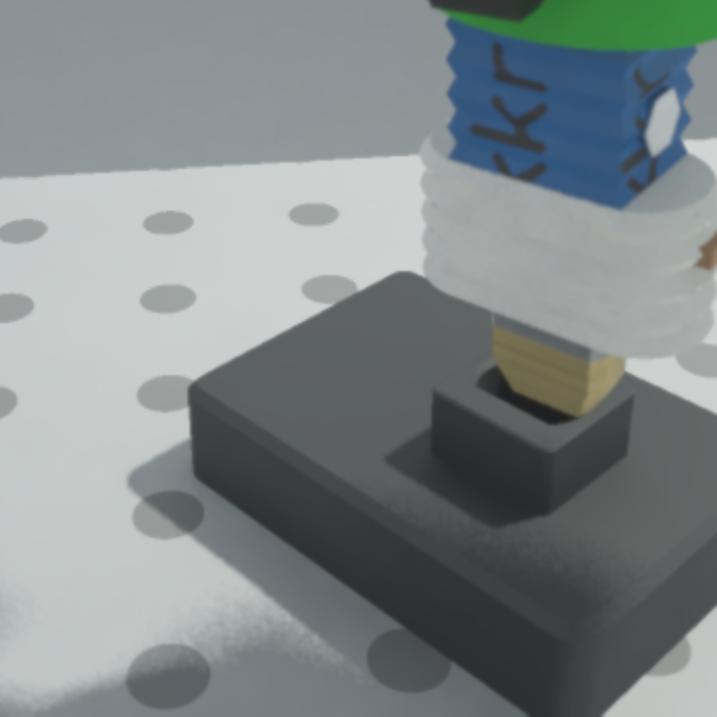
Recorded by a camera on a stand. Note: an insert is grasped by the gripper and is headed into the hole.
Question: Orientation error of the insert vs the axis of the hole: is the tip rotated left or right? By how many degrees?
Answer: right, 2°
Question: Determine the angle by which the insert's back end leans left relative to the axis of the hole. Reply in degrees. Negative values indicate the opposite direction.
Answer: 2
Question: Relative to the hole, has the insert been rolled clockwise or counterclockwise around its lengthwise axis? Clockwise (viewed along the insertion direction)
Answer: counterclockwise
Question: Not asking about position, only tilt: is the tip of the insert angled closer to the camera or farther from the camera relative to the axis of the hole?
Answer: farther
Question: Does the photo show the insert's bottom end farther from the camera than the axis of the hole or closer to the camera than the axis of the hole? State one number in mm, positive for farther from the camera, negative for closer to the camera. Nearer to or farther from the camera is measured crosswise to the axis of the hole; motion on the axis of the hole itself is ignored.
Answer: -25.6
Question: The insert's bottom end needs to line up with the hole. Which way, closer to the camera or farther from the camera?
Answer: farther
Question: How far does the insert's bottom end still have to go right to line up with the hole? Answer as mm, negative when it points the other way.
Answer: -3.3
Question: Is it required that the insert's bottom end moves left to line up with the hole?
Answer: yes
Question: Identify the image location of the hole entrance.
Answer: [533, 387]
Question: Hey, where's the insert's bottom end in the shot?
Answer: [557, 391]
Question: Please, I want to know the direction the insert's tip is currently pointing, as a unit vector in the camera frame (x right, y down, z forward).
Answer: [0.09, 0.86, 0.50]
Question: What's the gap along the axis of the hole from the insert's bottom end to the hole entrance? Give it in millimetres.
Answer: 17.7 mm
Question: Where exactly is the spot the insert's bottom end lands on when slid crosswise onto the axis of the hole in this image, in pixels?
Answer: [541, 287]
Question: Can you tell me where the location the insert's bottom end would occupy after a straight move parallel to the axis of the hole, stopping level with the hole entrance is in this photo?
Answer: [547, 498]
